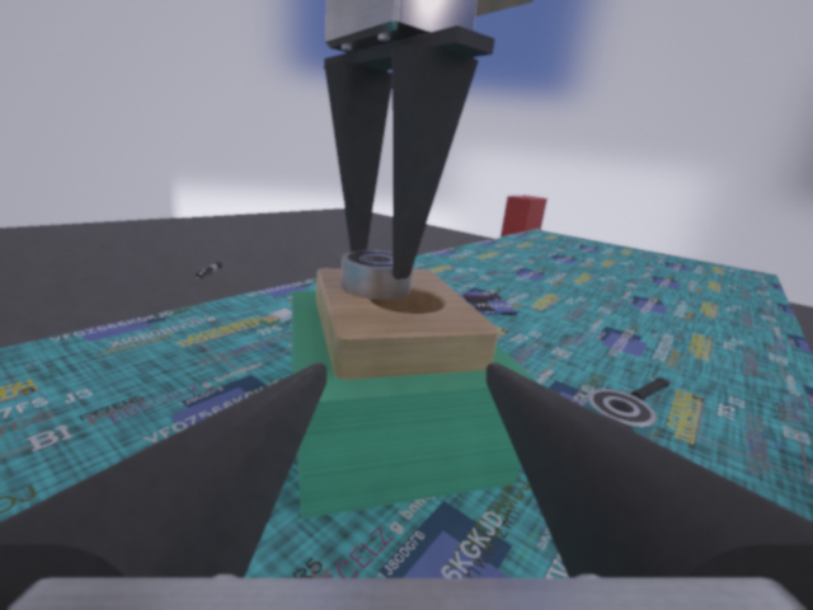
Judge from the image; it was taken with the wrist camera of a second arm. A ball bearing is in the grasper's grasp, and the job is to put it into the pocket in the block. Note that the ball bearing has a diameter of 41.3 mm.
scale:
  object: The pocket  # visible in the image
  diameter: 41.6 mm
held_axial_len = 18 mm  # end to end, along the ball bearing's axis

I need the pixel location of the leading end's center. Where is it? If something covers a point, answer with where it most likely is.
(376, 287)
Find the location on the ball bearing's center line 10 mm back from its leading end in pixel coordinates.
(377, 271)
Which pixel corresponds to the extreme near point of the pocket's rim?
(407, 312)
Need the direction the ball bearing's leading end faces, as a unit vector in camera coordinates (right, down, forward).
[-0.09, 0.93, 0.35]
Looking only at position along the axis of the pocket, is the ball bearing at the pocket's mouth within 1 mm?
yes
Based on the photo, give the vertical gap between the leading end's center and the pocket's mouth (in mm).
0.1
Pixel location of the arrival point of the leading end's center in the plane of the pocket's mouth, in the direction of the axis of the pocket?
(376, 287)
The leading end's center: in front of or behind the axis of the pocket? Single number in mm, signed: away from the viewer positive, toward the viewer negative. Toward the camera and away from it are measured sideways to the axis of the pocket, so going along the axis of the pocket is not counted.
14.9
